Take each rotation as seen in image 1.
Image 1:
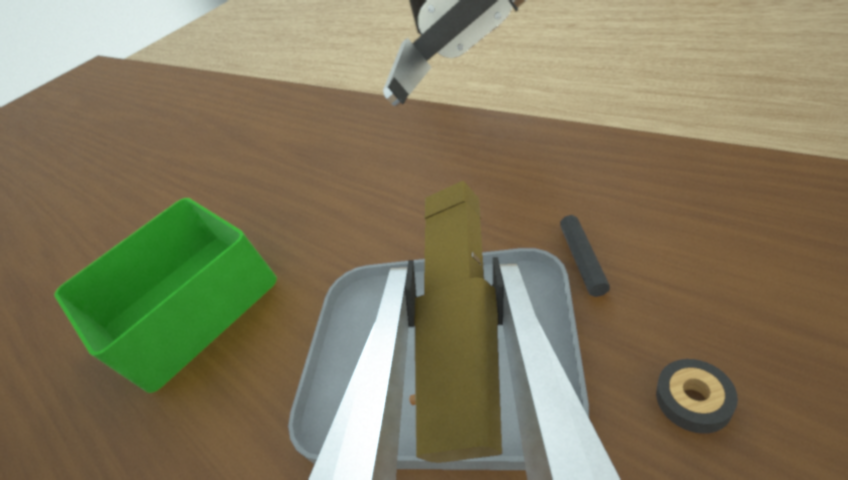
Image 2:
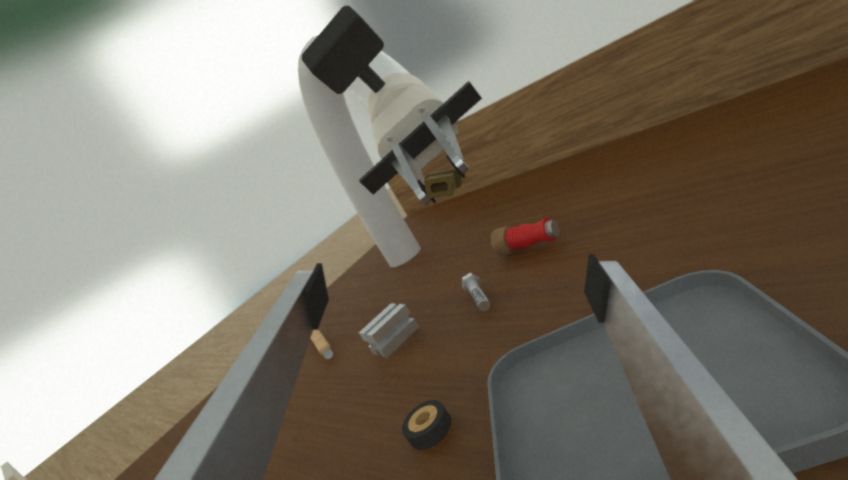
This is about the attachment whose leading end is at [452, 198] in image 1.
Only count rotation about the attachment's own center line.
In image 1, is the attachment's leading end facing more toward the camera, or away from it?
Away

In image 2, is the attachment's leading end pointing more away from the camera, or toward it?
Toward

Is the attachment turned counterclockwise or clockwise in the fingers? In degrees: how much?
31° counterclockwise
